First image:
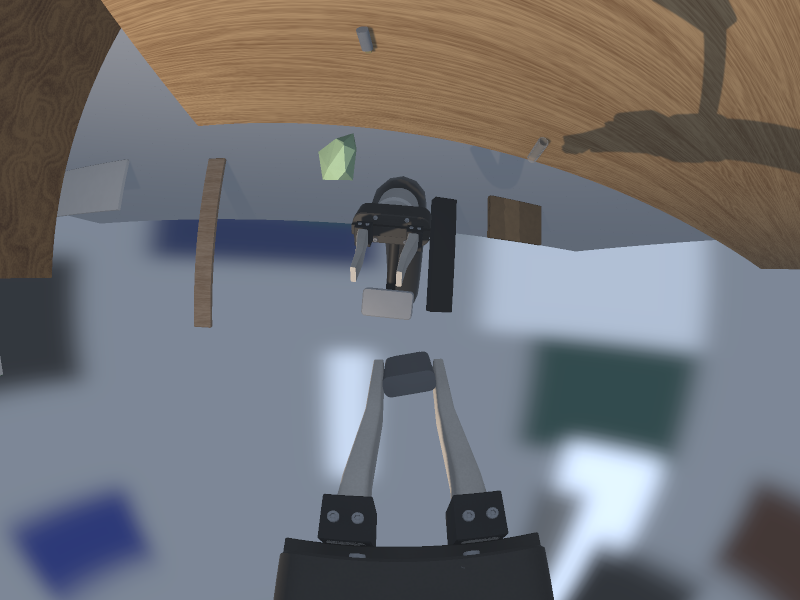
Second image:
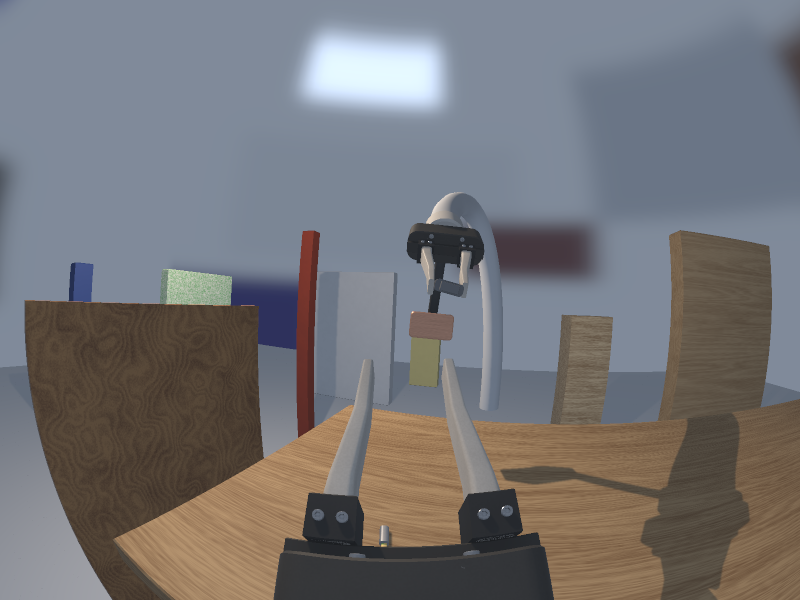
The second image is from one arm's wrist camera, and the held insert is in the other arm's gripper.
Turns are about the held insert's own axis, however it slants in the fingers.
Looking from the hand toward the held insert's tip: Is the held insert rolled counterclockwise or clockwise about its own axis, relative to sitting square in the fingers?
Counterclockwise
